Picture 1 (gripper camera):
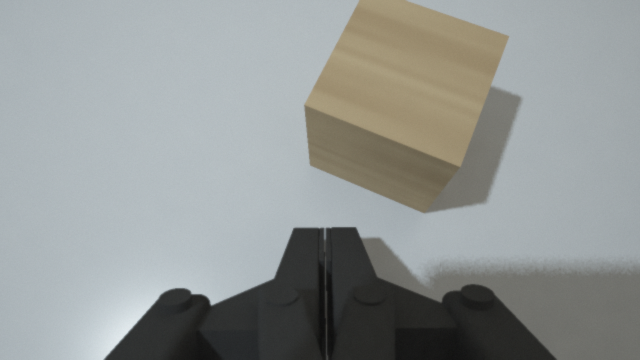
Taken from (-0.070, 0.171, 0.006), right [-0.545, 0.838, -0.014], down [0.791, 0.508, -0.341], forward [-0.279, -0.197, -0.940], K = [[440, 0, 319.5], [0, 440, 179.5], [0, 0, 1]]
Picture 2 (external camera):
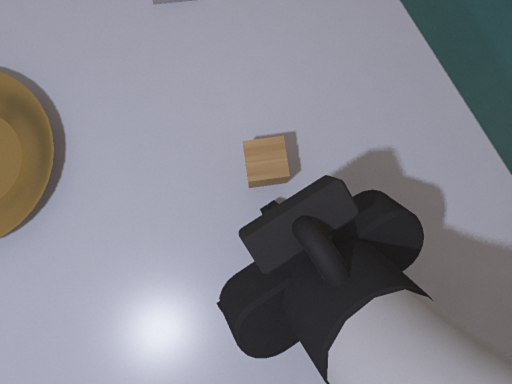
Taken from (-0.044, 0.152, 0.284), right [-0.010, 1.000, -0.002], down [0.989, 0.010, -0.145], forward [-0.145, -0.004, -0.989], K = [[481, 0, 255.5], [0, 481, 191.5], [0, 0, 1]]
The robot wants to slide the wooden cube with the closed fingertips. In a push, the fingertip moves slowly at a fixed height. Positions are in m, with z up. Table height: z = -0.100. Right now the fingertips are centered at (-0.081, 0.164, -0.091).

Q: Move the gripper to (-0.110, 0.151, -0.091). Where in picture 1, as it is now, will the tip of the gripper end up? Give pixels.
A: (344, 141)

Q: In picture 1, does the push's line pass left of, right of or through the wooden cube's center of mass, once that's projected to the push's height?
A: Left of it

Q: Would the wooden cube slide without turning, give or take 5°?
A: No
